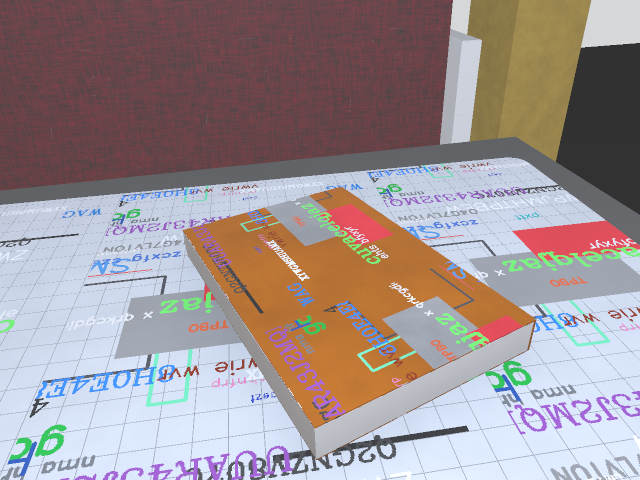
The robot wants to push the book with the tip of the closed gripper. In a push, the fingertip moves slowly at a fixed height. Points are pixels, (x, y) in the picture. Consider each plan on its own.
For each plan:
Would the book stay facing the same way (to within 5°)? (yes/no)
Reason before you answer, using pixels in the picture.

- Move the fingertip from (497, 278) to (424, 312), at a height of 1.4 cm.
Center of mass: (332, 282)
Looking along the push, its line passes 6.2 cm left of the center of mass.
Pushing on the left turns it clockwise.
Answer: no

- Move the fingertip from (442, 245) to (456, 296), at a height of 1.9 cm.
Center of mass: (332, 282)
Looking along the push, its line passes 8.0 cm left of the center of mass.
Pushing on the left turns it clockwise.
Answer: no

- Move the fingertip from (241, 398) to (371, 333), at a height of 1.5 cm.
Center of mass: (332, 282)
Looking along the push, its line passes 6.0 cm right of the center of mass.
Pushing on the right turns it counterclockwise.
Answer: no

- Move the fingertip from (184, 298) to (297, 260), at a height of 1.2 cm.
Center of mass: (332, 282)
Looking along the push, its line passes 3.7 cm left of the center of mass.
Pushing on the left turns it clockwise.
Answer: no

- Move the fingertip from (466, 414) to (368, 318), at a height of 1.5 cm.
Center of mass: (332, 282)
Looking along the push, its line passes 0.2 cm left of the center of mass.
That leaves almost no lever to turn it.
Answer: yes
